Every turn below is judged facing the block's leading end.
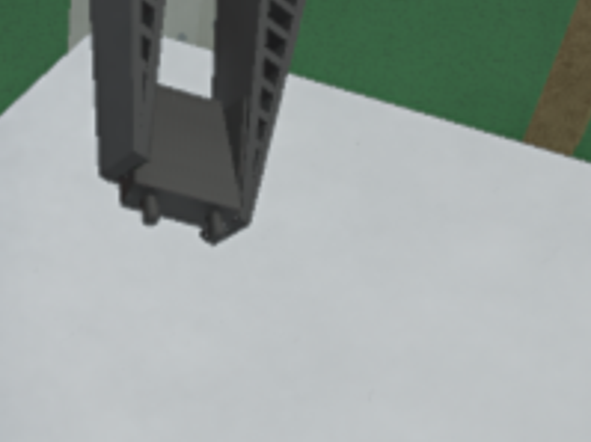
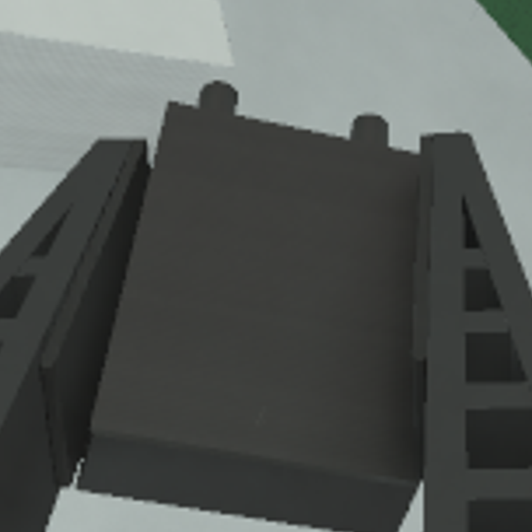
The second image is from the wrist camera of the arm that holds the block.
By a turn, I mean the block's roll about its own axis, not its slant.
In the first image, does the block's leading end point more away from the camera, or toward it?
toward
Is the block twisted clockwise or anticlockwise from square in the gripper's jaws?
anticlockwise
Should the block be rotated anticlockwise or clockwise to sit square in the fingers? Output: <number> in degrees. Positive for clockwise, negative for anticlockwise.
17
